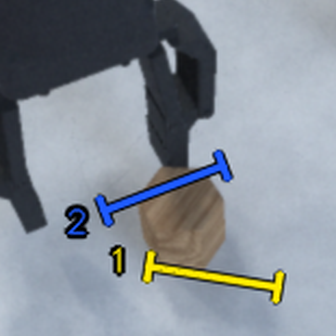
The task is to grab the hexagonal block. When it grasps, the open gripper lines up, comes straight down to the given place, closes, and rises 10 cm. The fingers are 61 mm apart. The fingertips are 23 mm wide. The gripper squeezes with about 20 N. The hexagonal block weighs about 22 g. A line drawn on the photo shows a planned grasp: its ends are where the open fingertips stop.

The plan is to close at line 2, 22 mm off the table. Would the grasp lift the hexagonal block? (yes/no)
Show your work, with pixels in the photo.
Open fingertips: (104, 210) and (222, 165)
Way in: clear.
The fingers overlap it by 13 mm from their tips.
Width at the pads: 34 mm
Once gripped, the pads press on it head-on.
Weight: about 22 g
Center of mass: (182, 219), 13 mm horizontally from the middle of where it's gripped
The pads can hold that.
Answer: yes
